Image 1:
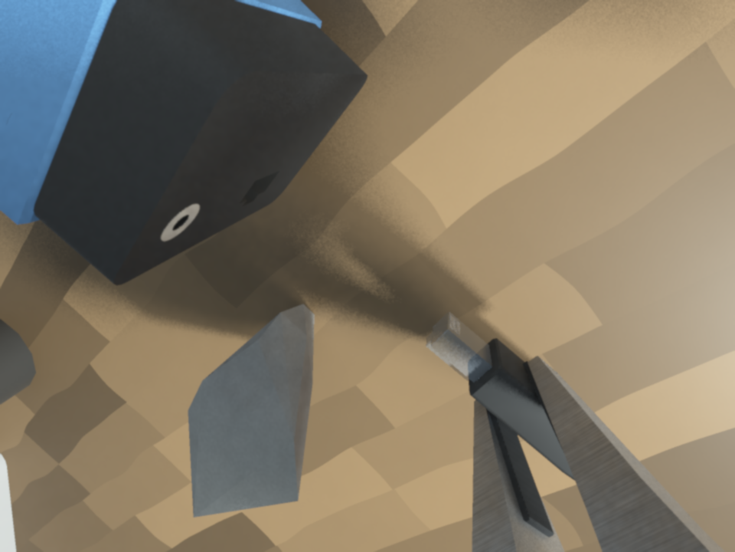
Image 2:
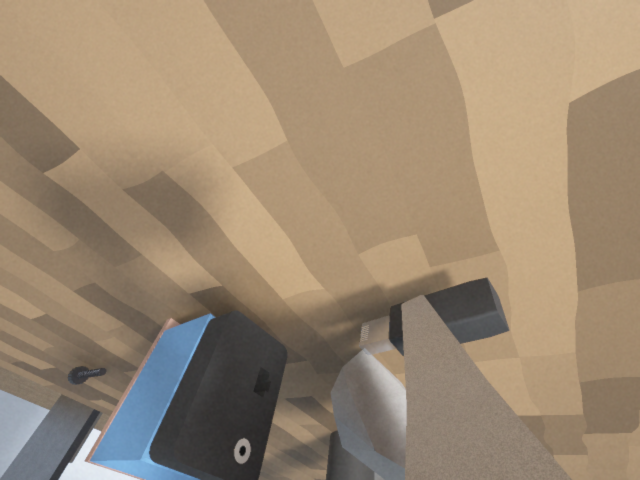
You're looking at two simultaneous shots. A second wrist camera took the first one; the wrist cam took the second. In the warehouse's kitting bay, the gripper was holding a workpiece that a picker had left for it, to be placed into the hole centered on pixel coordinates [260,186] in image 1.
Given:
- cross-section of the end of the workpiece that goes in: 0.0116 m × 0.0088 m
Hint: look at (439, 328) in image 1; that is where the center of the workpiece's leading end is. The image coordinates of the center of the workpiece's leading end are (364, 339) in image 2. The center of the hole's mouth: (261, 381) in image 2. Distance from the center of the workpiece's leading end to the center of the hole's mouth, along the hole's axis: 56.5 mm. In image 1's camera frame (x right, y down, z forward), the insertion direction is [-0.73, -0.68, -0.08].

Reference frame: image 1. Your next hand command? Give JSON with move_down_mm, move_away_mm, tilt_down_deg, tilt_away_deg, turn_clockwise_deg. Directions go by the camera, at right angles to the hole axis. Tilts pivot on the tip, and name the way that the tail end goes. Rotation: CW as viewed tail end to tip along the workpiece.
{"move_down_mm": 4.6, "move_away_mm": -9.9, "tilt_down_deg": 3, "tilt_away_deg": 1, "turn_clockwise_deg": -7}
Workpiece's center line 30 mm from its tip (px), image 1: (524, 399)
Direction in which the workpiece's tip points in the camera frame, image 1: [-0.76, -0.64, -0.07]
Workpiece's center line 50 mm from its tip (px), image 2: (487, 305)
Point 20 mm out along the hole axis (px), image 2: (293, 376)
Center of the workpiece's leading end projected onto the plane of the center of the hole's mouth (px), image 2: (268, 360)
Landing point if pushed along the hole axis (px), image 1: (279, 178)
